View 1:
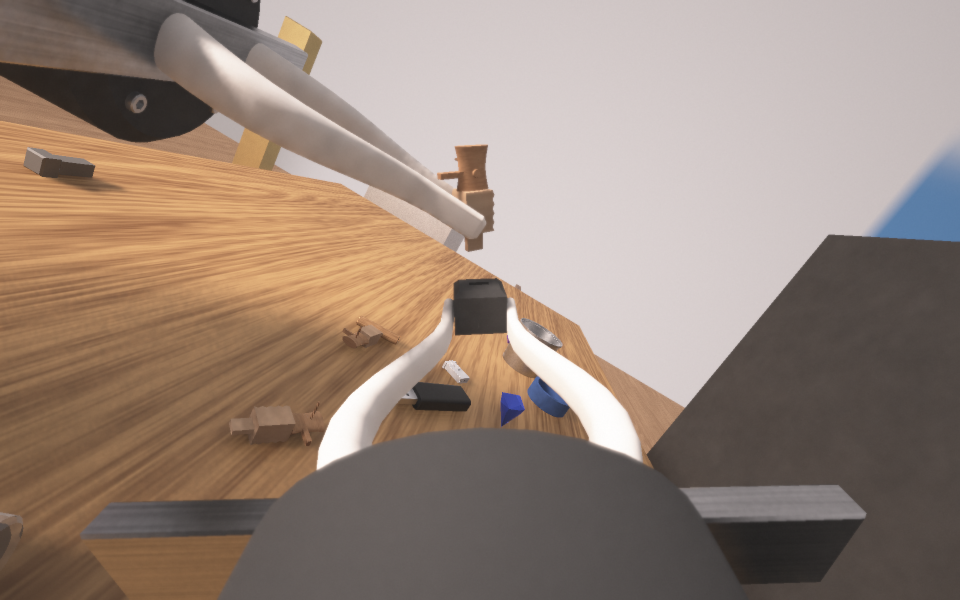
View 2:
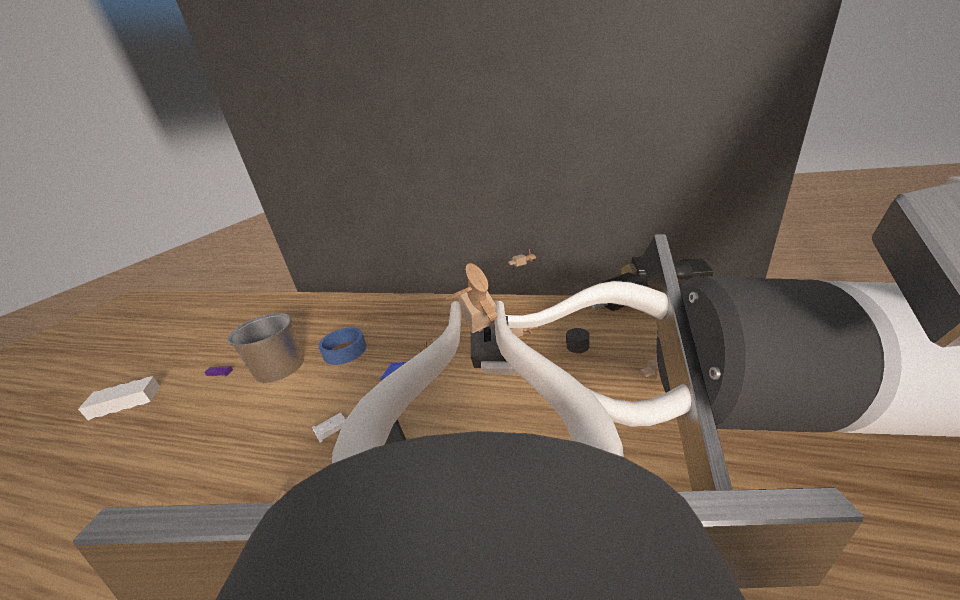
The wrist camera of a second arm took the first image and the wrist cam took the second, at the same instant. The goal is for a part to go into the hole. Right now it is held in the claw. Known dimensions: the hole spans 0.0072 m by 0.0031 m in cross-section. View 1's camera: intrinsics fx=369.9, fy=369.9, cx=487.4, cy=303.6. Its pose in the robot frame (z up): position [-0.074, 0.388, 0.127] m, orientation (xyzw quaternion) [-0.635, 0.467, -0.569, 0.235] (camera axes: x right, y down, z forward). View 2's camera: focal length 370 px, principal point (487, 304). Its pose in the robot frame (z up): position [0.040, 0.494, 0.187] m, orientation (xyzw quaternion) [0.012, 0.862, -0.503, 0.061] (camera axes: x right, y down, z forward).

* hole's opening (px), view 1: (478, 283)
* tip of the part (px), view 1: (474, 249)
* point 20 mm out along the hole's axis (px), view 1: (477, 228)
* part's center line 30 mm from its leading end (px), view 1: (472, 160)
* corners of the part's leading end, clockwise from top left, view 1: (465, 250), (480, 247), (483, 249), (467, 252)
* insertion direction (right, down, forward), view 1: [0.01, 0.93, 0.37]
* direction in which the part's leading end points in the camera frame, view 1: [0.01, 0.89, 0.46]
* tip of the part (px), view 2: (477, 324)
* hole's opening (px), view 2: (487, 334)
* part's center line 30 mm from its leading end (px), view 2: (476, 284)
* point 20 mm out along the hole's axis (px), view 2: (483, 312)
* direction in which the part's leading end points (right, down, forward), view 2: [-0.02, 0.49, 0.87]
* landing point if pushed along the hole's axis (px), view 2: (480, 337)
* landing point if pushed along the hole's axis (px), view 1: (474, 280)
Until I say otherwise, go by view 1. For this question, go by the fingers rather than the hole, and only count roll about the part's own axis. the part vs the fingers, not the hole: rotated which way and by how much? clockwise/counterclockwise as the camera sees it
counterclockwise, 27°
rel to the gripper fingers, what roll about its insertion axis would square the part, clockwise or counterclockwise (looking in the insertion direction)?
clockwise
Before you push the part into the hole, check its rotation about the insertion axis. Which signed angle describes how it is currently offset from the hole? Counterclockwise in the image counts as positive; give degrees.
+27°
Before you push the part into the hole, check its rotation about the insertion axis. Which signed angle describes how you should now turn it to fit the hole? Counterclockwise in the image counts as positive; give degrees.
-27°
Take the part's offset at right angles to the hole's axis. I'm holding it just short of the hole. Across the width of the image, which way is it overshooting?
To the left.
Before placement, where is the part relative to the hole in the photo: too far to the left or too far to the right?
It's too far to the left.
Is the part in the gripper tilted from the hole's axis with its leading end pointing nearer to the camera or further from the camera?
further
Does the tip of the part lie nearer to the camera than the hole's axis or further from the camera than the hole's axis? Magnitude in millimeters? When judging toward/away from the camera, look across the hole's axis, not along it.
further, 3.0 mm
